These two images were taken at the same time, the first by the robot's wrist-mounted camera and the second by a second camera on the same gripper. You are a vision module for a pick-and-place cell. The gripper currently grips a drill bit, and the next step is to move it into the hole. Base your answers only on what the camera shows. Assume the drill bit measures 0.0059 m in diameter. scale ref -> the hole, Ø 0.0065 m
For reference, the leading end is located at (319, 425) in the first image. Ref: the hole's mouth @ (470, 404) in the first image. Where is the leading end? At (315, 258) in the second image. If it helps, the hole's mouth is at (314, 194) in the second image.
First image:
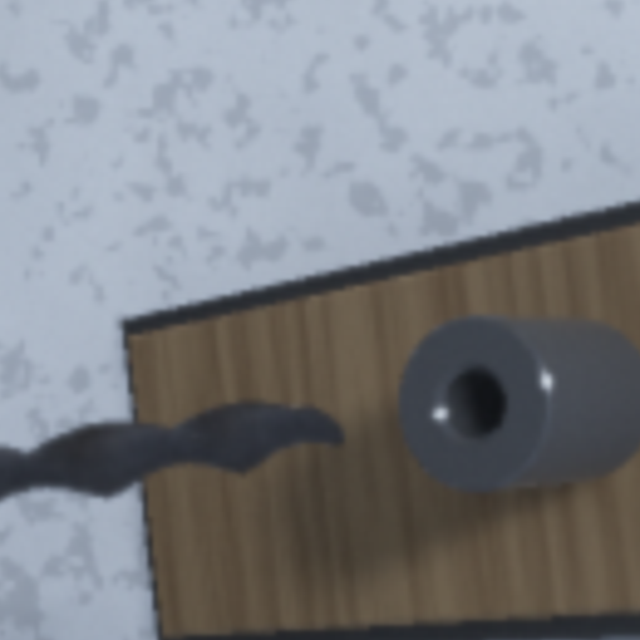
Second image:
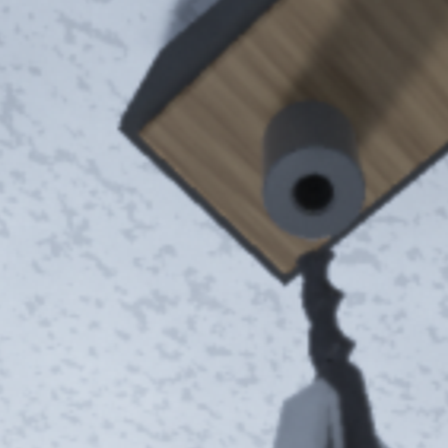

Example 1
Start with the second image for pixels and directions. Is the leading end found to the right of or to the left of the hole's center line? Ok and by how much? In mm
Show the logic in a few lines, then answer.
Leading end at (315, 258), hole at (314, 194)
Gap along the axis ≈ 24.0 mm
Pushed straight in, it lands at (309, 188)
Its miss has a component of 4.5 px to the left
Scale that way ≈ 6.18 px/mm
Offset = 4.5 / 6.18 = 0.7 mm
Answer: 0.7 mm left
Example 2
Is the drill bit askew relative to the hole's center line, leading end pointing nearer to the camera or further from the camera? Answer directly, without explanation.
further
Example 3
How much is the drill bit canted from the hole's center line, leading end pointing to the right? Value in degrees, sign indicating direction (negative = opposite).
-2
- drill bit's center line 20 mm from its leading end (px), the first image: (150, 452)
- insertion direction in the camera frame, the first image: [0.71, -0.04, 0.71]
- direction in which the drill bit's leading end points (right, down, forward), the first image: [0.76, -0.11, 0.64]
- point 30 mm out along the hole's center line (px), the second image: (323, 284)
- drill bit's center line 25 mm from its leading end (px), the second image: (329, 331)
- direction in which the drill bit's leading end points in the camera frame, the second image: [-0.02, -0.45, 0.89]
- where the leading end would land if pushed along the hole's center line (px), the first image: (471, 417)
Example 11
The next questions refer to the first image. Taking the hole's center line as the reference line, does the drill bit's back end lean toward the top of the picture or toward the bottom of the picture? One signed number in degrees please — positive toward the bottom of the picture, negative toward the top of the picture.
4
